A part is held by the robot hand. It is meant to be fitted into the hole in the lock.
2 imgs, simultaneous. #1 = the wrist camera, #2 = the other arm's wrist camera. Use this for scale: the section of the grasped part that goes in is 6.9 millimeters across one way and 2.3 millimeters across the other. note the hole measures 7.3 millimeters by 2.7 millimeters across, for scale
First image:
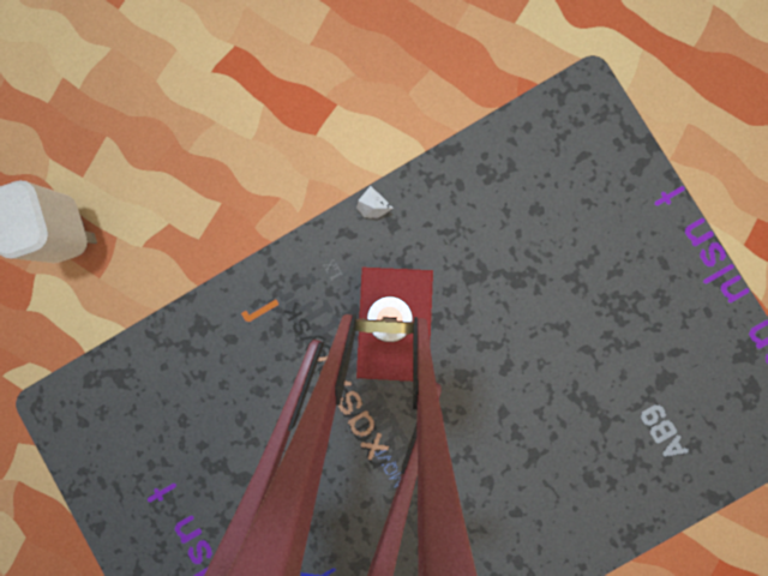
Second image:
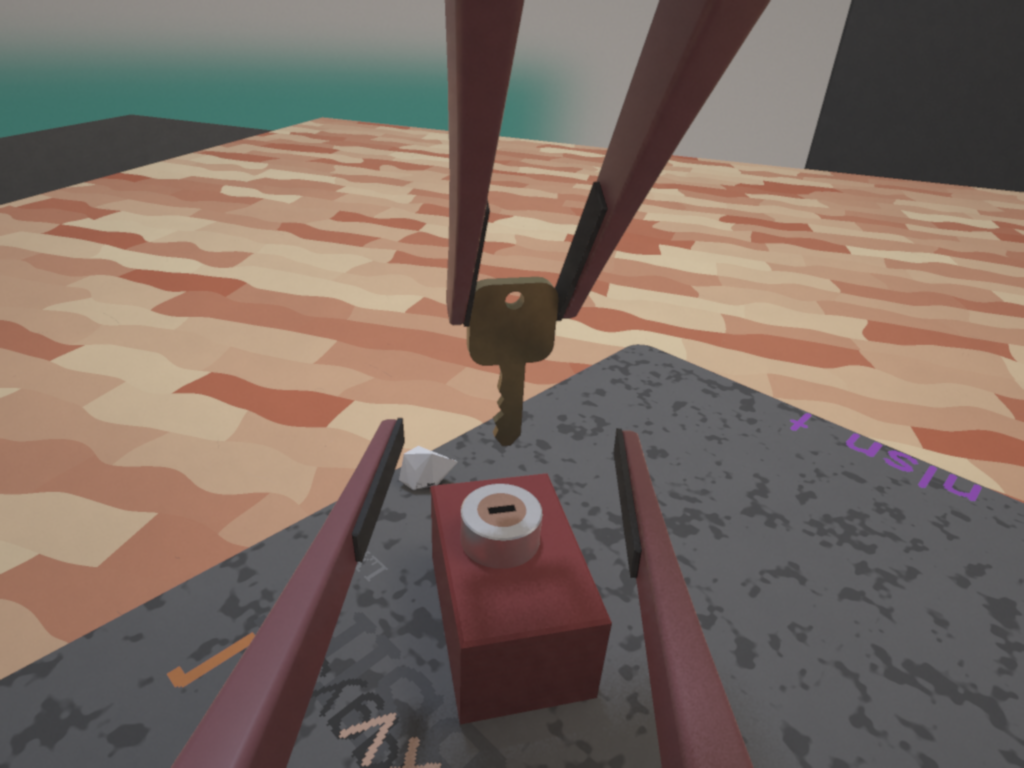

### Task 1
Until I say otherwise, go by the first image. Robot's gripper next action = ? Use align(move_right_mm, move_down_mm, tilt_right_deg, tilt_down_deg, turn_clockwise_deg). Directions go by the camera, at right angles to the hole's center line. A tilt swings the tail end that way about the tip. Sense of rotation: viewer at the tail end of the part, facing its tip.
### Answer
align(0.0, 0.0, 0, 0, 0)

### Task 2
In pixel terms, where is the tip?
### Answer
(388, 321)

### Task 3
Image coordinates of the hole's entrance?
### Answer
(389, 319)

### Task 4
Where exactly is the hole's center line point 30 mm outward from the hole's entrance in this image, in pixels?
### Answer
(387, 322)

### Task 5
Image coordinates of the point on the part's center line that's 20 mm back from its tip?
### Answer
(386, 323)

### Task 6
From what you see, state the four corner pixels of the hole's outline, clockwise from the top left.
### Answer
(382, 316), (397, 316), (397, 322), (381, 321)

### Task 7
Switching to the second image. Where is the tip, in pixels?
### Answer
(505, 443)

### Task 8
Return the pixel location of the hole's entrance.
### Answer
(501, 509)

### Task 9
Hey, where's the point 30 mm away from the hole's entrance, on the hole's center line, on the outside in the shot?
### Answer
(507, 414)

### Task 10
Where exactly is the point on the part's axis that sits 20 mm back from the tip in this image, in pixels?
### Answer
(509, 372)

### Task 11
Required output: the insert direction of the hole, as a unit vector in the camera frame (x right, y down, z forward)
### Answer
[-0.05, 0.85, 0.52]

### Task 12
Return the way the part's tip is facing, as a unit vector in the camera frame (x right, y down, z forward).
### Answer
[-0.05, 0.85, 0.52]

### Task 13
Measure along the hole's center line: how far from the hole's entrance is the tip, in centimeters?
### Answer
2.14 cm

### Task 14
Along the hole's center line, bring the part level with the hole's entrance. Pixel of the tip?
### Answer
(501, 509)

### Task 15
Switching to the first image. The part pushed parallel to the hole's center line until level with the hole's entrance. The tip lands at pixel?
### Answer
(389, 319)
